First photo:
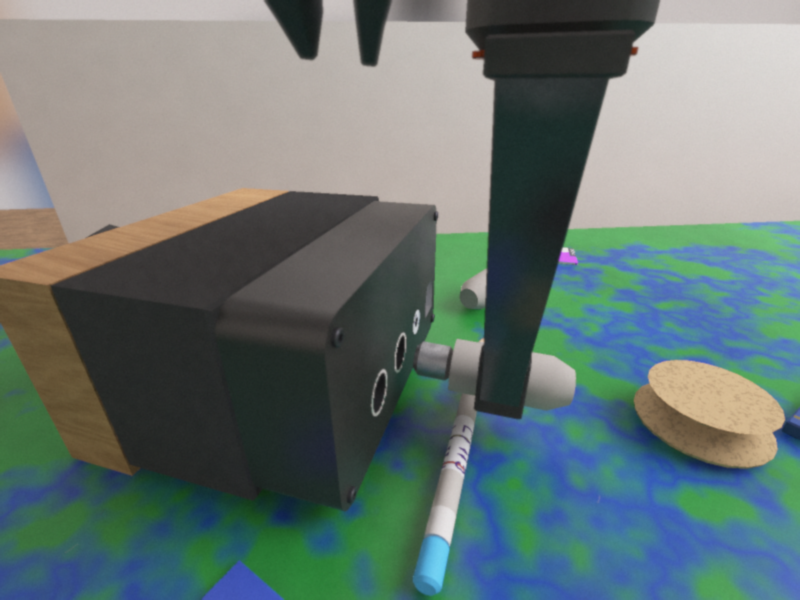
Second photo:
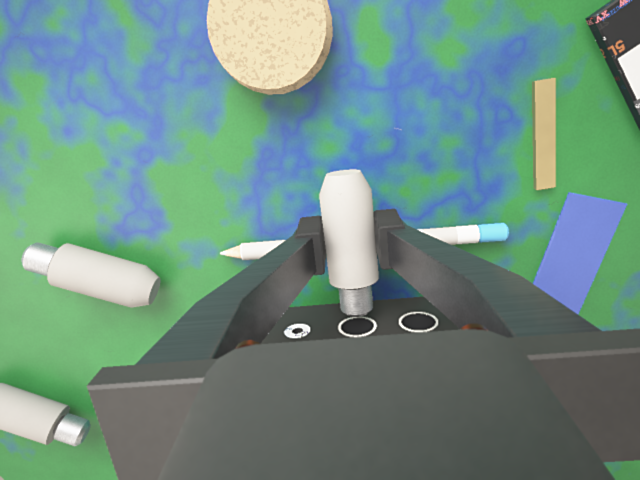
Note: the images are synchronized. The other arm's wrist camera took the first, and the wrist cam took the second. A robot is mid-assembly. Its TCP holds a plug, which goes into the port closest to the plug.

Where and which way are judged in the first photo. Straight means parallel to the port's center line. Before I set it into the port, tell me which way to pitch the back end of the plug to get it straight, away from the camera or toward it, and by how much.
Toward the camera by 2°

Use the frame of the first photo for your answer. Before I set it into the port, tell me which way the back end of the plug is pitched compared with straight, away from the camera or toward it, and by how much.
Away from the camera by 2°

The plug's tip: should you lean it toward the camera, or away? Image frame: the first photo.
away

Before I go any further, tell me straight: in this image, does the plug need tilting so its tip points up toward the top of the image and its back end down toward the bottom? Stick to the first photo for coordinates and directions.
No

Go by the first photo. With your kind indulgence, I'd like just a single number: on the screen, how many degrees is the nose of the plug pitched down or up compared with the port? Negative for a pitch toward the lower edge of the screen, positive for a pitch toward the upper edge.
+2°

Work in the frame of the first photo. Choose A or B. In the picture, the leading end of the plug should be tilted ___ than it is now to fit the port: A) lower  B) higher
A

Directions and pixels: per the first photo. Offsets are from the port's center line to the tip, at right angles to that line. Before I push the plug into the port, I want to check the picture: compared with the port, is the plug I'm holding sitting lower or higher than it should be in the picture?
lower

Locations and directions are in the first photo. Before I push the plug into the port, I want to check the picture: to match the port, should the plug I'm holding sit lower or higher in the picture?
higher
